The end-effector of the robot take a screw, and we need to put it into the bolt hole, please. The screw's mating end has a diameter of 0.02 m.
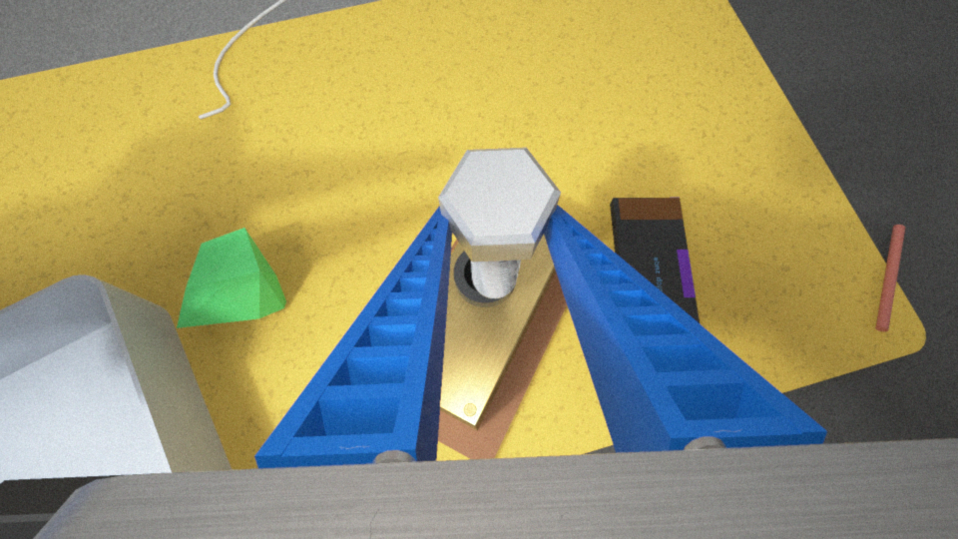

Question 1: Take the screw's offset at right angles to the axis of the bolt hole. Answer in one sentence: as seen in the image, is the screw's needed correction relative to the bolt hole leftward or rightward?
Its needed correction is leftward.
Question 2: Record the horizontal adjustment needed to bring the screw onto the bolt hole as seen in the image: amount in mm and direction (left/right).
4.3 mm left
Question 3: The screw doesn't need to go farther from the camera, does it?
Yes, it does.
